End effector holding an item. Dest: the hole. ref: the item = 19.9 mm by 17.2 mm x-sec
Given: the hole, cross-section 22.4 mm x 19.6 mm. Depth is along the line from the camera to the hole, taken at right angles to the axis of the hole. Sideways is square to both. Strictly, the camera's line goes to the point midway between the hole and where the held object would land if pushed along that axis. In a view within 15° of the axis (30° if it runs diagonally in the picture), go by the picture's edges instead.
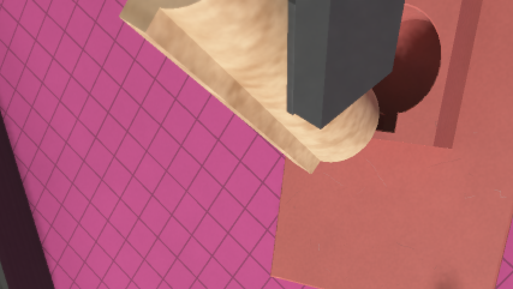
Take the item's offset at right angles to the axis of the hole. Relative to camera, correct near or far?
Near

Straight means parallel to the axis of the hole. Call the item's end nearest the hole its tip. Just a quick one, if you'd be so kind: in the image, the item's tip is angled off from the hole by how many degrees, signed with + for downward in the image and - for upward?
+17°

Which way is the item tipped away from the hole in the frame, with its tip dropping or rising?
dropping

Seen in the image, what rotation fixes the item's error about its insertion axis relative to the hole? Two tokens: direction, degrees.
anticlockwise 21

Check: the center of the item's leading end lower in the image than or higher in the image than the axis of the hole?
lower

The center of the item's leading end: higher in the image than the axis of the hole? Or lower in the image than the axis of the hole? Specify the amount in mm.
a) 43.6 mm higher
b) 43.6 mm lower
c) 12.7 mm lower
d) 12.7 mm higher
c

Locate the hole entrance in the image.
(388, 60)

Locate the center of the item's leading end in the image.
(335, 118)

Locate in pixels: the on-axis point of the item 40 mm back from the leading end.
(248, 10)

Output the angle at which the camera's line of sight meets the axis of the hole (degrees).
21°

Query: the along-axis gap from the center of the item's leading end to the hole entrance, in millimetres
4.4 mm

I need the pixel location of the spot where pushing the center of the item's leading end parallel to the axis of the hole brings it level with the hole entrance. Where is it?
(344, 120)

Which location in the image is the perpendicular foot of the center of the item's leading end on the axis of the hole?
(381, 57)

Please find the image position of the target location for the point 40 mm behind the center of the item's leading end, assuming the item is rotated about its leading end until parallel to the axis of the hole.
(222, 97)

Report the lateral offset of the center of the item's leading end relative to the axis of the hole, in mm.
13.7 mm
